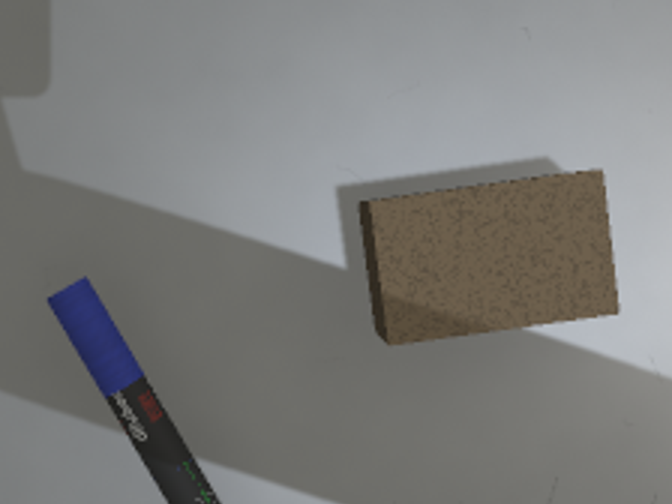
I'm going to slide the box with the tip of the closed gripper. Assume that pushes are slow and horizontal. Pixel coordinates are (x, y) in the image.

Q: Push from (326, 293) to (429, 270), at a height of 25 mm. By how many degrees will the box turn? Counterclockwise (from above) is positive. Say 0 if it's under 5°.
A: 0

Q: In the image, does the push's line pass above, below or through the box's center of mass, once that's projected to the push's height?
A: Through it

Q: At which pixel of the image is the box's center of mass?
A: (482, 255)

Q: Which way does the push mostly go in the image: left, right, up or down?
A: right
